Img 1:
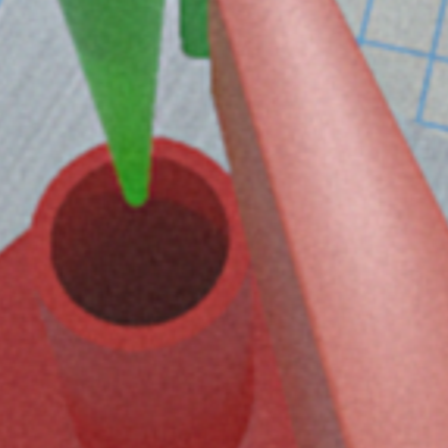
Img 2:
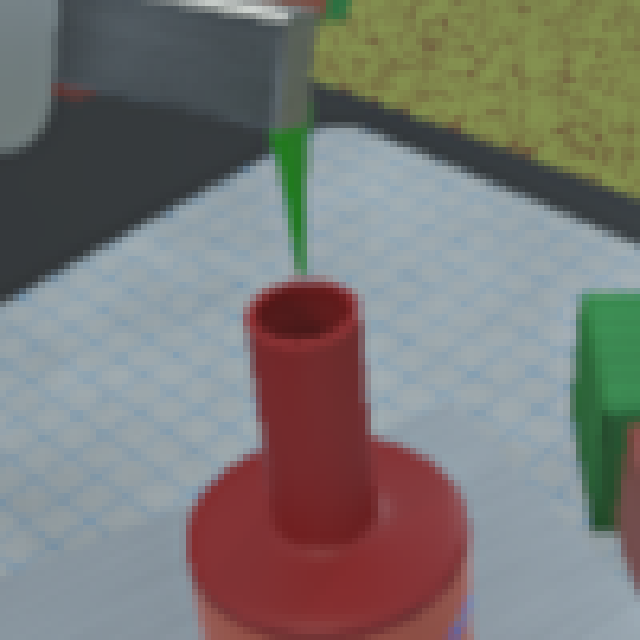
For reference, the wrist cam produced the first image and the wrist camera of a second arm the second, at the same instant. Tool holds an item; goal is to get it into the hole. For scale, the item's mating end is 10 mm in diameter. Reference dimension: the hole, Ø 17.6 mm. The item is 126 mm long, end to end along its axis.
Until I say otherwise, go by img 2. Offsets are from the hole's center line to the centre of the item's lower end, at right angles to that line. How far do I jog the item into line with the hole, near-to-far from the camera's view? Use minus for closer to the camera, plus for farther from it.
-1.0 mm
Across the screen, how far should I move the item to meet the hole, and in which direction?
0.7 mm to the left
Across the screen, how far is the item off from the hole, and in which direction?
0.7 mm to the right
